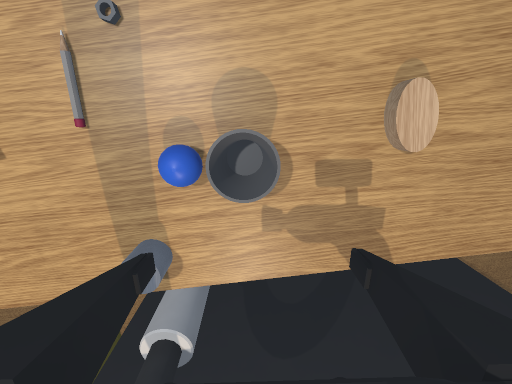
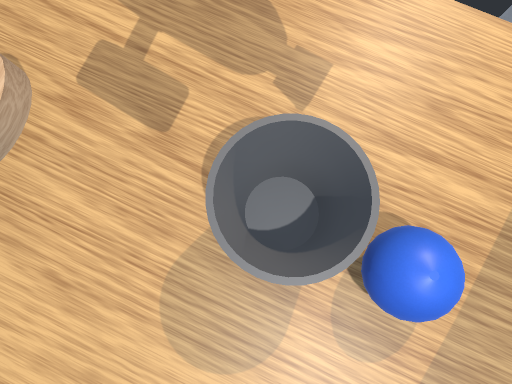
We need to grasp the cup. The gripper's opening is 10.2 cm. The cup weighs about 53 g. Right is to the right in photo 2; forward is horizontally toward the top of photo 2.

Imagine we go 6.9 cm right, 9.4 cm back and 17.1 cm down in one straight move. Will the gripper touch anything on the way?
Yes
